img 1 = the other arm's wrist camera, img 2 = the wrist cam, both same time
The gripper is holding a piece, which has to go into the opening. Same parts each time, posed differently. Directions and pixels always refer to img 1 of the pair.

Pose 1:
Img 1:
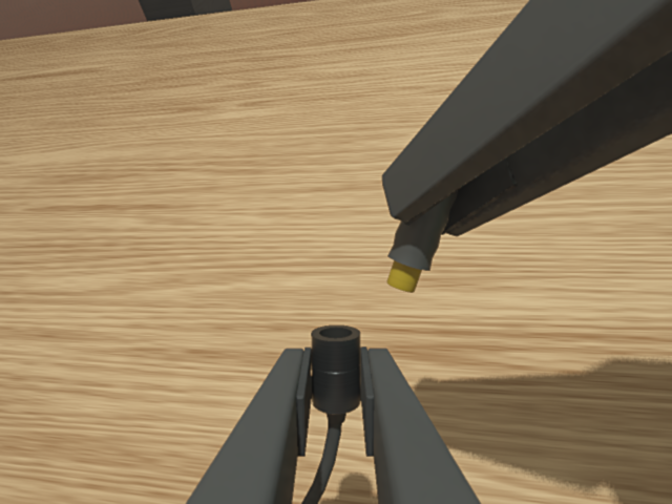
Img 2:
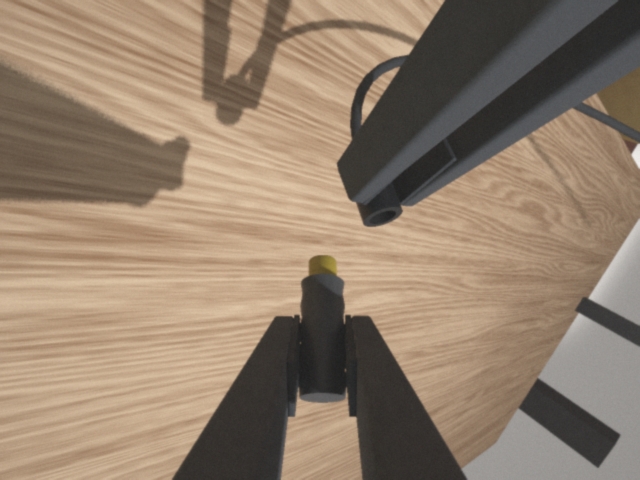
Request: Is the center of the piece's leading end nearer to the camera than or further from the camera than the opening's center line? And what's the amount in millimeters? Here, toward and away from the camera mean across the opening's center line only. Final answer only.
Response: Further, 16.3 mm

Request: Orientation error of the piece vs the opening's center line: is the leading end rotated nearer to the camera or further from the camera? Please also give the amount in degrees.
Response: Nearer, 1.9 deg

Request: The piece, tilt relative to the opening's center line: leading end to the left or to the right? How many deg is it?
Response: Left, 17.9 deg

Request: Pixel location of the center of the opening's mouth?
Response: (335, 332)

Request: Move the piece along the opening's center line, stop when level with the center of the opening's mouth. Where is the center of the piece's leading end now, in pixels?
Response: (399, 318)

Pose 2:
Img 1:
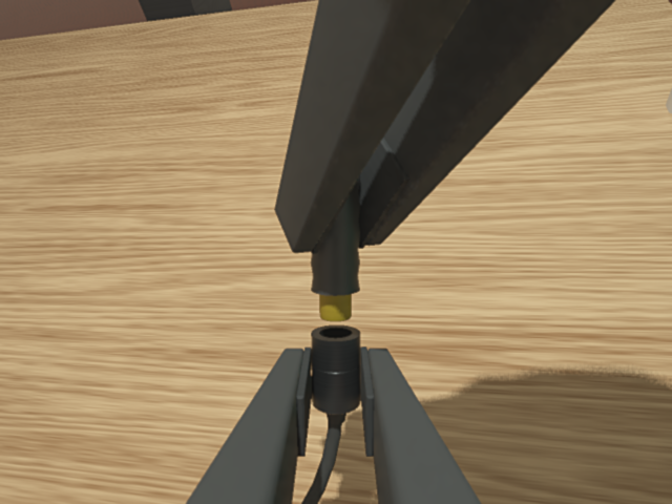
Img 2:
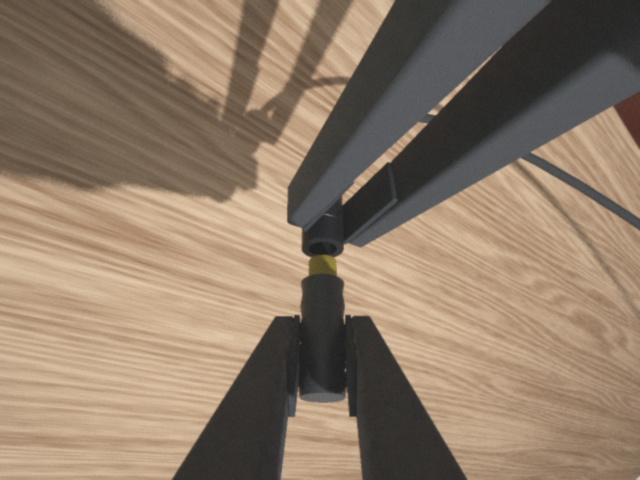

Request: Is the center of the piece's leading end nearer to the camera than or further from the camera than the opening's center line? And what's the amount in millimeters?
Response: 0.0 mm

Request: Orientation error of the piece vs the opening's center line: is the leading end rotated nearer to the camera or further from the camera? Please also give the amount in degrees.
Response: 0.0 deg

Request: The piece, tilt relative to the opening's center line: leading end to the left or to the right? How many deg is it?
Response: 0.0 deg

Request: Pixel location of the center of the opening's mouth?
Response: (335, 332)

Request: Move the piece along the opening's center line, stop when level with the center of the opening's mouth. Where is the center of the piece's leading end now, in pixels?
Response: (335, 332)
